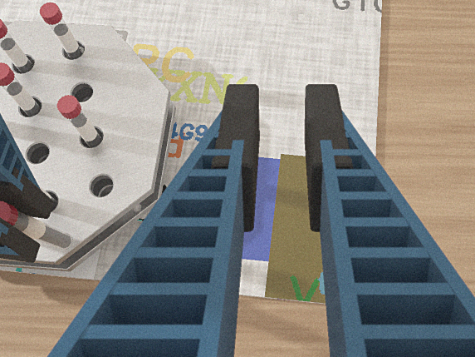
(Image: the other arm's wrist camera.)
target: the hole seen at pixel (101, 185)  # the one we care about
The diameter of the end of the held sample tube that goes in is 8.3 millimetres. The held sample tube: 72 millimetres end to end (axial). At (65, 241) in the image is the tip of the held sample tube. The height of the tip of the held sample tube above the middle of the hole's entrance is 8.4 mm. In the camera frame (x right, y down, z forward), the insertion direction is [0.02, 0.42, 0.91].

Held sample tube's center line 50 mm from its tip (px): (21, 223)
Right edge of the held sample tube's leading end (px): (72, 241)
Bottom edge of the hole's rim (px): (100, 196)
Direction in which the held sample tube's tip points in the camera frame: [0.03, 0.33, 0.94]
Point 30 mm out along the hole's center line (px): (83, 164)
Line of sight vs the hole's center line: 26°
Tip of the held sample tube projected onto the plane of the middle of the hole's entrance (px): (71, 245)
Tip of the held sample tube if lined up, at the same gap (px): (96, 180)
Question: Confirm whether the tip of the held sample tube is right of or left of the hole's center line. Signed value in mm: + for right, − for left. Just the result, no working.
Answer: -12
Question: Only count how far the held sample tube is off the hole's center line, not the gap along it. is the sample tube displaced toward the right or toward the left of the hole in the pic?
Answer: toward the left
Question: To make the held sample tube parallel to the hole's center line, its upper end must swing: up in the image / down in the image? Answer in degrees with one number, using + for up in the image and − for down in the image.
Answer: +6
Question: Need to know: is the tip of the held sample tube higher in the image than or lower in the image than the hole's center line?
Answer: Lower
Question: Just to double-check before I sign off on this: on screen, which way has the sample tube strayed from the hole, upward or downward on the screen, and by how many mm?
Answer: Downward, 33 mm
